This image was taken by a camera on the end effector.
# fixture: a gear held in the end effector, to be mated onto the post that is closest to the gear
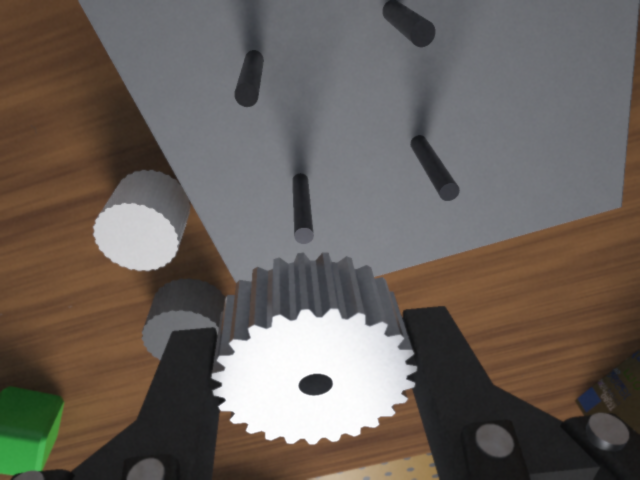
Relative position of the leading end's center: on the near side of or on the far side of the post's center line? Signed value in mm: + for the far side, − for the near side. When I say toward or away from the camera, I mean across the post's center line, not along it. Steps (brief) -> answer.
Leading end at (310, 323), post at (304, 236)
Gap along the axis ≈ 34.1 mm
Pushed straight on, it lands at (303, 229)
Its miss has a component of 6.6 px to the near side
Scale that way ≈ 3.23 px/mm
Offset = 6.6 / 3.23 = 2.0 mm
Final answer: -2.0
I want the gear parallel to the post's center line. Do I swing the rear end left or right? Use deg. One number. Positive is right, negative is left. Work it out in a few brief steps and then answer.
Leading end at (310, 323)
10 mm back along its center line: (313, 364)
If it were straight, that would be at (313, 364)
The difference has a component of 0.8 px right
At about 5.63 px/mm, that's 0.8 / 5.63 = 0.1 mm
Its rear end leans asin(0.1 / 10) = 1° that way, so its leading end points left
Final answer: -1
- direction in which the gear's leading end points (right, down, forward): [-0.08, -0.57, 0.82]
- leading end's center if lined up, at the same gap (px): (310, 331)
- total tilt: 1°
